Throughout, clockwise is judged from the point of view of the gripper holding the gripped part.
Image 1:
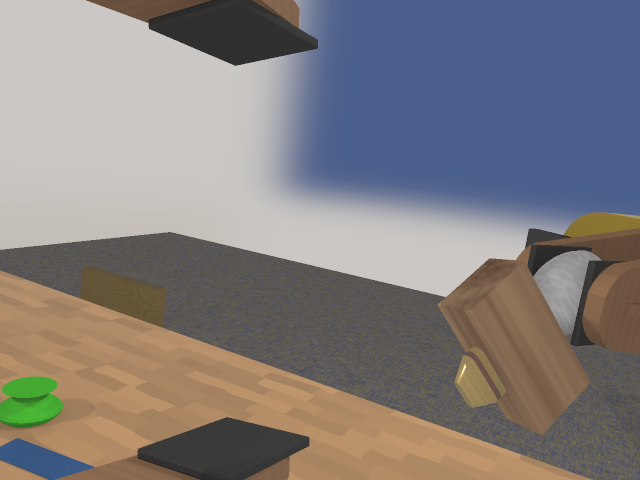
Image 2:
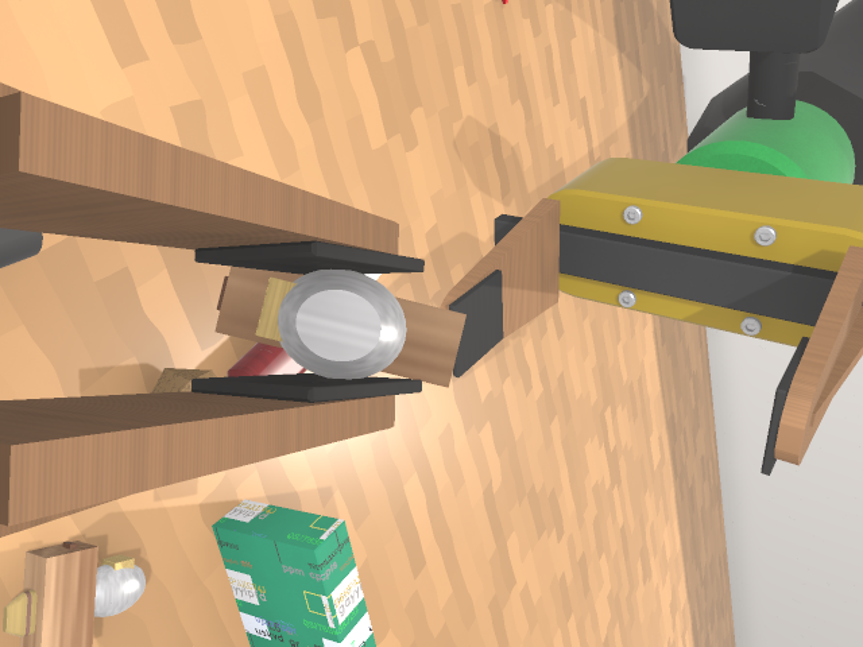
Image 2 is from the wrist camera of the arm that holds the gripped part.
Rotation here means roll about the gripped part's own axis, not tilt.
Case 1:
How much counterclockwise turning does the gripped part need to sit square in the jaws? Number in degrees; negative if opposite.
13
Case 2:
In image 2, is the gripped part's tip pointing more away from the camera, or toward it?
Away
